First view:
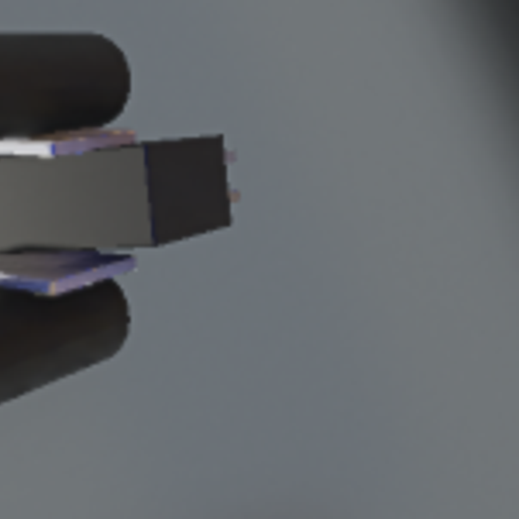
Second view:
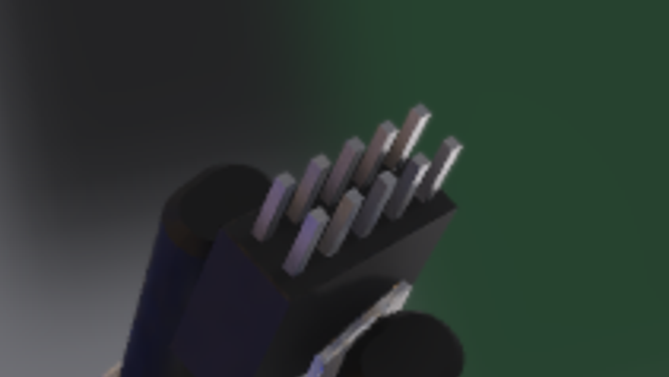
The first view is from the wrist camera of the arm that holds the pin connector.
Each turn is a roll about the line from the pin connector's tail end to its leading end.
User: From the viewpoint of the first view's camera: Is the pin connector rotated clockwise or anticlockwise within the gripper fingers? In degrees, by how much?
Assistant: Anticlockwise, 7 degrees

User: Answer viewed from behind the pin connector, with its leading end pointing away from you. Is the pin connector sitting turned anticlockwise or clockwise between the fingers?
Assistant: Anticlockwise

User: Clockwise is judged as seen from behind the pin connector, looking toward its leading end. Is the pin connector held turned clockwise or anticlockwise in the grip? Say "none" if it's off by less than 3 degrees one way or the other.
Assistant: Anticlockwise

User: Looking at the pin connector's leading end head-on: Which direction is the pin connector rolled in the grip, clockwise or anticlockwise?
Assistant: Clockwise
